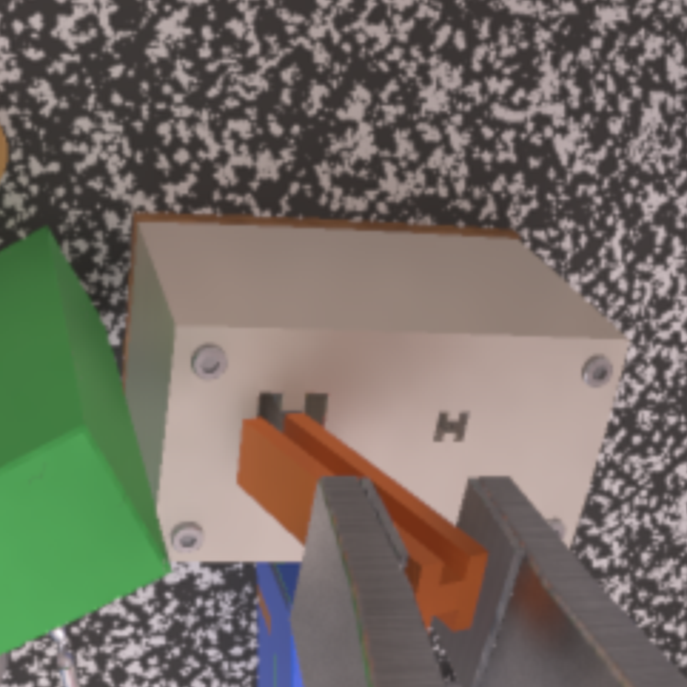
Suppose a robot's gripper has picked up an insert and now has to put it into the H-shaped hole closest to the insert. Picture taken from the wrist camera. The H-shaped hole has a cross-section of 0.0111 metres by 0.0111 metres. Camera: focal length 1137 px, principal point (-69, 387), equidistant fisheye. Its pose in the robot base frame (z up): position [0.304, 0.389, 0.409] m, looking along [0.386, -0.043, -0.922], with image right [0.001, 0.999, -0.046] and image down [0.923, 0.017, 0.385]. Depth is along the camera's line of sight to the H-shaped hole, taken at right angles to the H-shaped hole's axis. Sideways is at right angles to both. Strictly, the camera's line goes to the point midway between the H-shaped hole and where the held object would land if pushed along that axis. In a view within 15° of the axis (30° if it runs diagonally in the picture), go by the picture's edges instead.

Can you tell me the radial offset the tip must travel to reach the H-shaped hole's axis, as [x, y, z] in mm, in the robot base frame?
[-2.5, 3.6, 0.2]

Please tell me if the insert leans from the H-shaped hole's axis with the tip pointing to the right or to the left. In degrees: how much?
left, 16.8 degrees

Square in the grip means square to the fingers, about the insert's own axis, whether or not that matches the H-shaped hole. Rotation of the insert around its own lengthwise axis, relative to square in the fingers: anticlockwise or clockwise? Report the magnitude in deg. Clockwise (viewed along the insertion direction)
anticlockwise, 0.9 degrees

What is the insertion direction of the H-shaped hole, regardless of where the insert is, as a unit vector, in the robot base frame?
[-0.08, 0.00, -1.00]

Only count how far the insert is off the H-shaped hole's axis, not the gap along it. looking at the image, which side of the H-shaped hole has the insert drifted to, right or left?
left

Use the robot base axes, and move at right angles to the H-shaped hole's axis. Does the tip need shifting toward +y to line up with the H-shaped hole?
yes

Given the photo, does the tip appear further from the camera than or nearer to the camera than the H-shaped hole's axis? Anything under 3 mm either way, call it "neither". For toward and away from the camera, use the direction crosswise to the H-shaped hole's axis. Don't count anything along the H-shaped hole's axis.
neither

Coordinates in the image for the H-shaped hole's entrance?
(290, 425)

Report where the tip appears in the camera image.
(269, 448)

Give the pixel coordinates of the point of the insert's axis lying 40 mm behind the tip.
(414, 568)

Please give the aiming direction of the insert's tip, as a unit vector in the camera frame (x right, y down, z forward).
[-0.22, -0.34, 0.91]

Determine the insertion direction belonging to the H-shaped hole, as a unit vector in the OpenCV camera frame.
[0.05, -0.46, 0.89]

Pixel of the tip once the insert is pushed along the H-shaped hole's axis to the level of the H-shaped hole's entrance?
(265, 439)

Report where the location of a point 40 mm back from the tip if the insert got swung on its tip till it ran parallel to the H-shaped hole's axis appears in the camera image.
(333, 606)

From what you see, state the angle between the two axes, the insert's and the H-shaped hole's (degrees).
16.9 degrees
